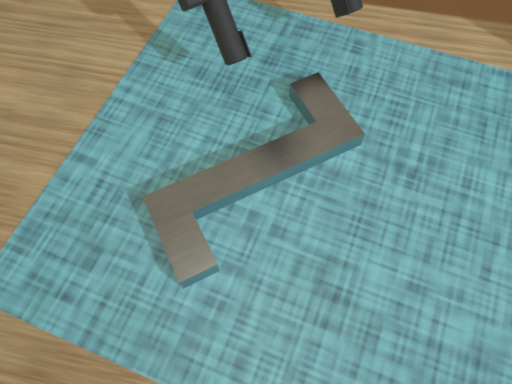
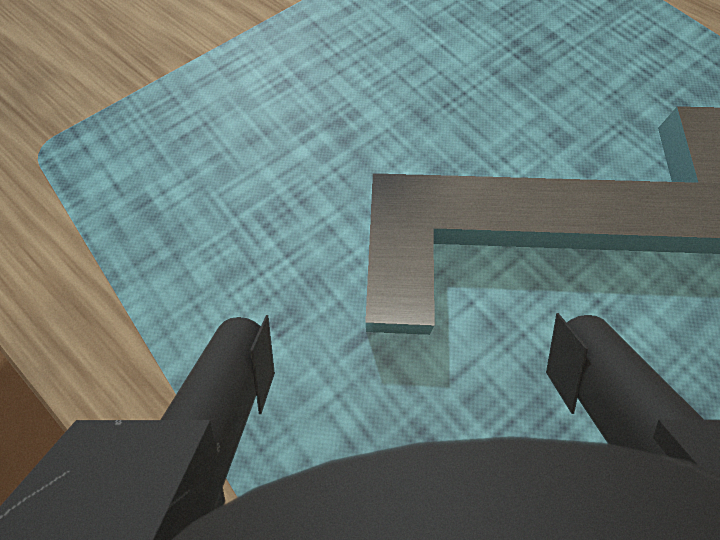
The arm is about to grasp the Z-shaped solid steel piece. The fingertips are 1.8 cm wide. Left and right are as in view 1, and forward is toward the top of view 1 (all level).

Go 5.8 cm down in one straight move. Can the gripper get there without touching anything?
No
